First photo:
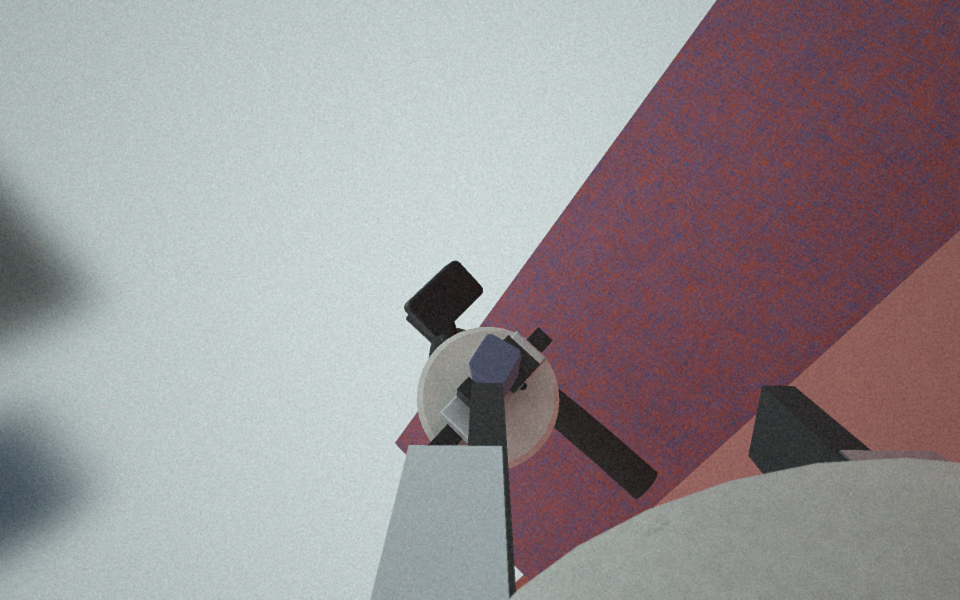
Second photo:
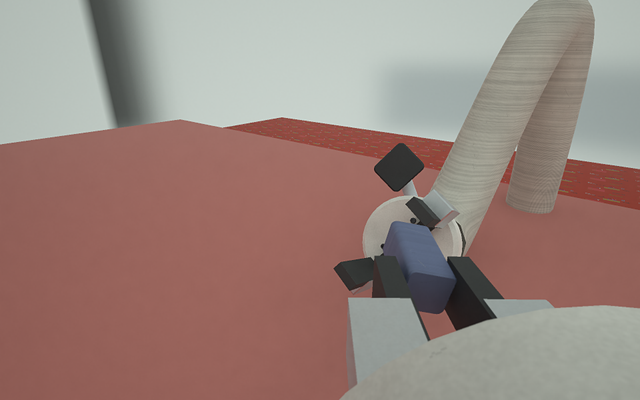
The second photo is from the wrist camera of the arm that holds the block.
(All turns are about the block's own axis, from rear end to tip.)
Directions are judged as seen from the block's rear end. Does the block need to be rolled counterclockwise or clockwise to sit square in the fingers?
Counterclockwise
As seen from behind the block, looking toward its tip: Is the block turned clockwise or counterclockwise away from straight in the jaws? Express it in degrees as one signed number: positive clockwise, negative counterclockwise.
+11.3
